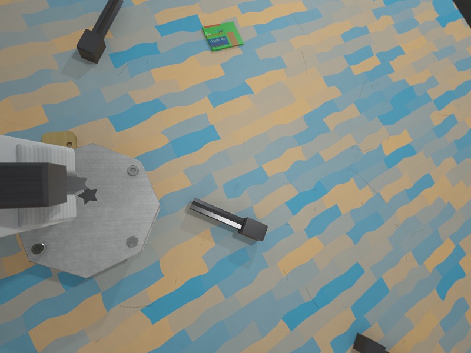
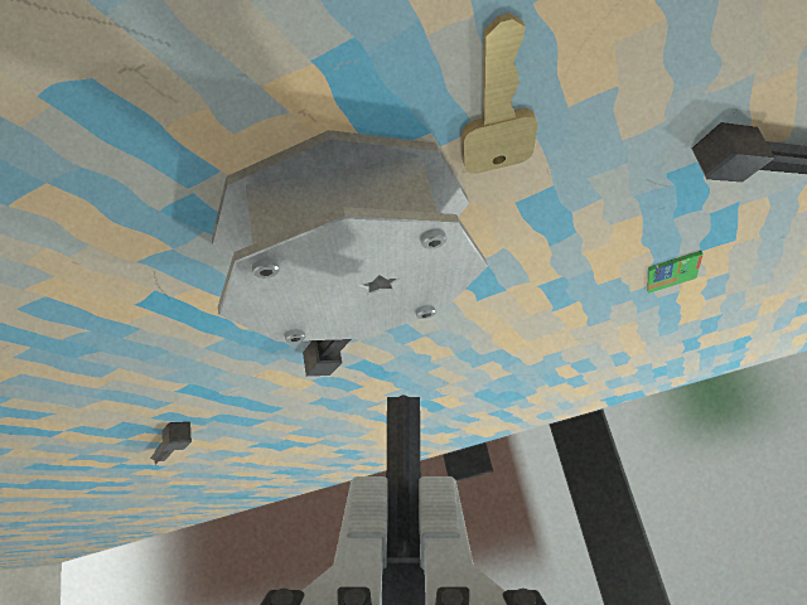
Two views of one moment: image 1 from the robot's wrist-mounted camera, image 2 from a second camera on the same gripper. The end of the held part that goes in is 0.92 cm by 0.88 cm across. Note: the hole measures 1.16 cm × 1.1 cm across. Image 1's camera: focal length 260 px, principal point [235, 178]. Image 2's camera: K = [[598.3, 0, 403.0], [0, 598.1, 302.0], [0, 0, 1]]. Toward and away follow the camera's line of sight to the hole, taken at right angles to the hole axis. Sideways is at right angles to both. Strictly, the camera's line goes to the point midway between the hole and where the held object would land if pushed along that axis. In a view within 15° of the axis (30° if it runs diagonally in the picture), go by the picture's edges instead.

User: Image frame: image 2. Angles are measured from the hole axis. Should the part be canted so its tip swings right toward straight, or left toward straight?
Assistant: Left
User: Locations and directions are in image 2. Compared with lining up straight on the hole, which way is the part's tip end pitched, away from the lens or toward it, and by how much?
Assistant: Toward the lens, 2°
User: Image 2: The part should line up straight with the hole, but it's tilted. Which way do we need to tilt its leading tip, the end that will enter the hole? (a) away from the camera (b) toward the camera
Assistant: a
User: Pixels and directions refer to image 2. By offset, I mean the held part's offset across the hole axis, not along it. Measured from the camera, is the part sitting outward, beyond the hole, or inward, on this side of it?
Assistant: Outward
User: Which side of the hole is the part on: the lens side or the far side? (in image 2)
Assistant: the far side
